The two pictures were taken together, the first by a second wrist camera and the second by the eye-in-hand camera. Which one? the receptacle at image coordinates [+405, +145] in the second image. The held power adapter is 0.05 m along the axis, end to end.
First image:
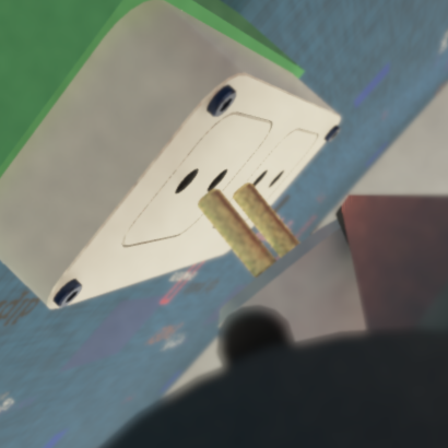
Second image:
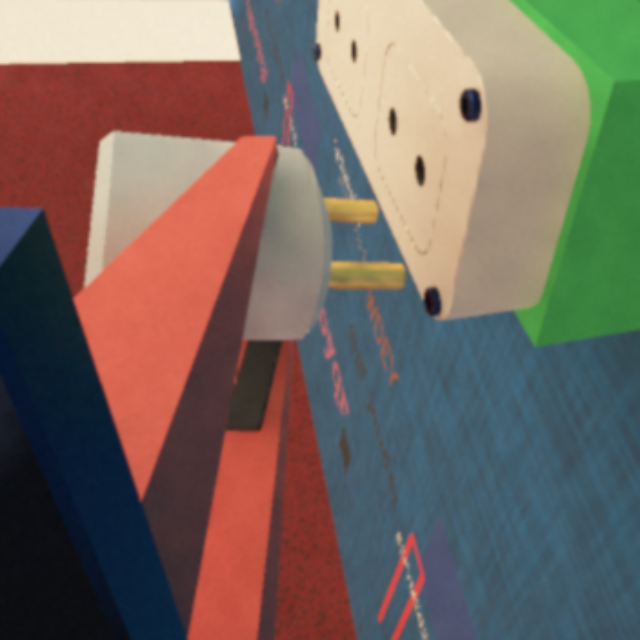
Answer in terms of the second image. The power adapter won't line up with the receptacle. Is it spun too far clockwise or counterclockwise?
It's spun 1.9° too far counterclockwise.
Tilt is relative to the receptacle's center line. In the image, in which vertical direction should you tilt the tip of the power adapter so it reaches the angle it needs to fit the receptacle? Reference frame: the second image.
Up
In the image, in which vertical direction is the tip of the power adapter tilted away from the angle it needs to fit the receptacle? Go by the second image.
Down
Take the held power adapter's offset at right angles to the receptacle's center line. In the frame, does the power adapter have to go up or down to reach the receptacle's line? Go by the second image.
It has to go up in the frame.
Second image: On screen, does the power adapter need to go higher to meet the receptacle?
Yes
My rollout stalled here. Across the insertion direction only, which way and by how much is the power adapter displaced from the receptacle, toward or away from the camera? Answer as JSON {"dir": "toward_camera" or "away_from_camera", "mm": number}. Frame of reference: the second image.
{"dir": "toward_camera", "mm": 14}
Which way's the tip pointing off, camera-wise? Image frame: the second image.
Away from the camera.
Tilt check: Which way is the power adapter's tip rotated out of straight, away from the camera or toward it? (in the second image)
The tip is rotated 4.4° away from the camera.
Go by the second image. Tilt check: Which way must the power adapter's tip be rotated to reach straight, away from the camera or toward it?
The tip must be rotated 4.4° toward the camera.
